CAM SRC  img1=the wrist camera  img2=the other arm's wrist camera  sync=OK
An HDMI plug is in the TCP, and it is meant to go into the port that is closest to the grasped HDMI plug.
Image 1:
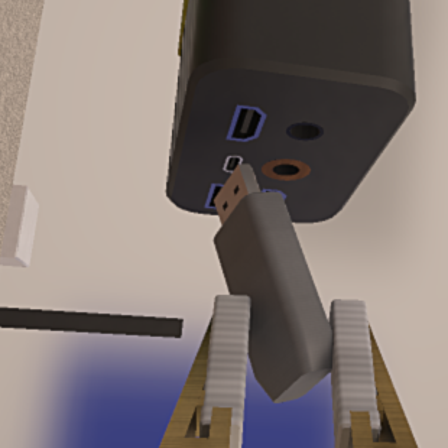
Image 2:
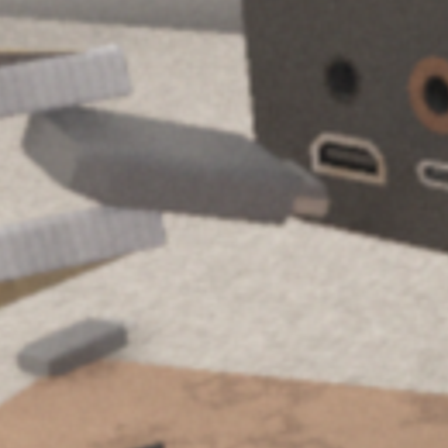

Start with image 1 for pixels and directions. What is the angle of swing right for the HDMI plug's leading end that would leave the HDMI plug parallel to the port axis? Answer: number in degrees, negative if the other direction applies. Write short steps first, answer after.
Leading end at (234, 181)
30 mm back along its center line: (275, 304)
If it were straight, that would be at (226, 316)
The difference has a component of 48.8 px right
At about 4.97 px/mm, that's 48.8 / 4.97 = 9.8 mm
Its tail end leans asin(9.8 / 30) = 19° that way, so its leading end points left
So: 19

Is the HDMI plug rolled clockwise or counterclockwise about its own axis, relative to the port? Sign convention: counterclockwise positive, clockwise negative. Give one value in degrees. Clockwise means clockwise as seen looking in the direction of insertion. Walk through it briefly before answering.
Across its leading end, its midline runs from (225, 181) to (243, 181)
Matched to the port, that would run from (224, 183) to (244, 179)
So it's rolled about 16° clockwise
So: -16

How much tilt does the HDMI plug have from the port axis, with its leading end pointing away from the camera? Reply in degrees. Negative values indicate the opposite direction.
6

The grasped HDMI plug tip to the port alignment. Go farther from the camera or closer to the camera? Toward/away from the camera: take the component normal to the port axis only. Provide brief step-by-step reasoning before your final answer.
Image 1: leading end at (234, 181), port at (246, 124)
Image 2: leading end at (305, 185), port at (347, 157)
Let g be the gap along the axis, d the offset away from image 1's camera, and s the offset to the right in image 1
s ≈ -2.0 mm
In image 1 it looks 12.7 mm out along the axis: 0.88 g + 0.48 d = 12.7
In image 2 it looks 8.1 mm out along the axis: 0.71 g - 0.69 d - 0.16 s = 8.1
Solving: g = 13.2 mm, d = 2.3 mm
So: closer

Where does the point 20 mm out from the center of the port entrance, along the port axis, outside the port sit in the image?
(242, 206)

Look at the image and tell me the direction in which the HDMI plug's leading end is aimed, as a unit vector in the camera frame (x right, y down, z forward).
[-0.34, -0.79, 0.51]

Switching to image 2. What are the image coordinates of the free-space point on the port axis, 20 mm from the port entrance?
(264, 182)

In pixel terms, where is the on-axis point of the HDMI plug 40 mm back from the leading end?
(92, 154)

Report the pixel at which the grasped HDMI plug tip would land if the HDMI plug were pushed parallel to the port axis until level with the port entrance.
(359, 168)

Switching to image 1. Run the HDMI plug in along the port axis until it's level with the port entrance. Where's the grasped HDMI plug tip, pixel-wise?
(237, 128)
